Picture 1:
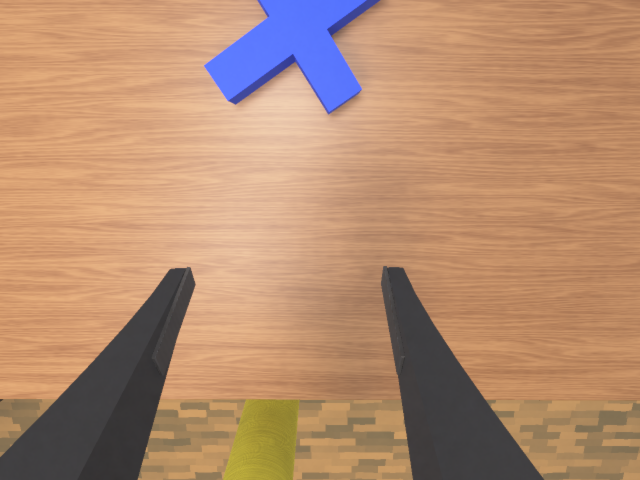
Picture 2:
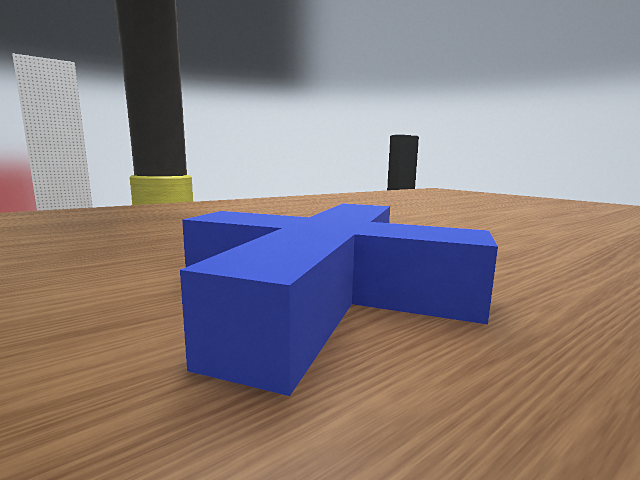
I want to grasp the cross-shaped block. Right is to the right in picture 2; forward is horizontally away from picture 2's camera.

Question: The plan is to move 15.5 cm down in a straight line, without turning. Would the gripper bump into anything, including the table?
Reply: No.
